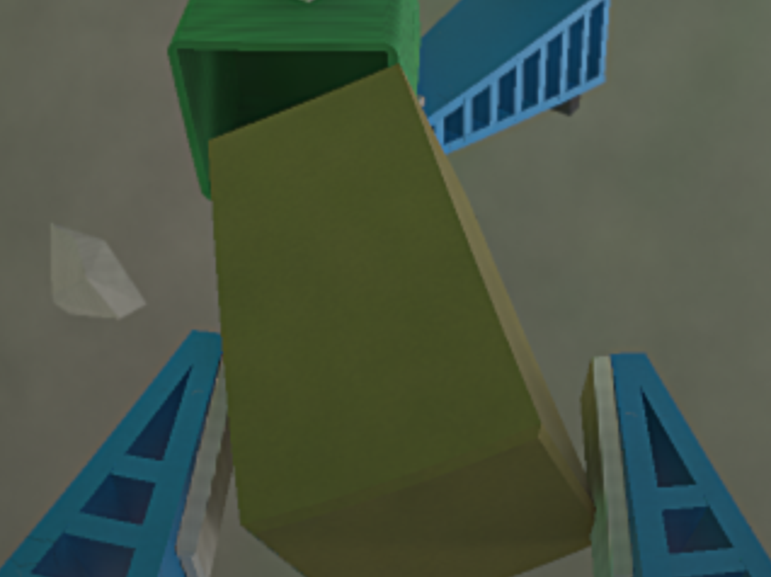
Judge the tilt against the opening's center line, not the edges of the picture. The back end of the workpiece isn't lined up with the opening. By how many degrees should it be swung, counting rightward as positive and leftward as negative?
-13°
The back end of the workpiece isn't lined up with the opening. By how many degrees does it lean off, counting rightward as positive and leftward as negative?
+13°
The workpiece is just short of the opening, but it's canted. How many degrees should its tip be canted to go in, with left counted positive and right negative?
-13°
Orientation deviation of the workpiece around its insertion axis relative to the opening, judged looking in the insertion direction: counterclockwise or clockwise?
counterclockwise
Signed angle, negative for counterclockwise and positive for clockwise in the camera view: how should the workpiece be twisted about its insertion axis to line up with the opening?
17°
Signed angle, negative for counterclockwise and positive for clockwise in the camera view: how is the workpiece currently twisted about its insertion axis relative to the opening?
-17°
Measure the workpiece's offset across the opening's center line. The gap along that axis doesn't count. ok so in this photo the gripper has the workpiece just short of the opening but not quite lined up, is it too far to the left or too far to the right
too far to the right
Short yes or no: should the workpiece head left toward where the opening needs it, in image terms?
Yes
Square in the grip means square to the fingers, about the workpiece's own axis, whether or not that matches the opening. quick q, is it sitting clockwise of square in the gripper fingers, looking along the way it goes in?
no
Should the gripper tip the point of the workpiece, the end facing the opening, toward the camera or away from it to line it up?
Toward the camera
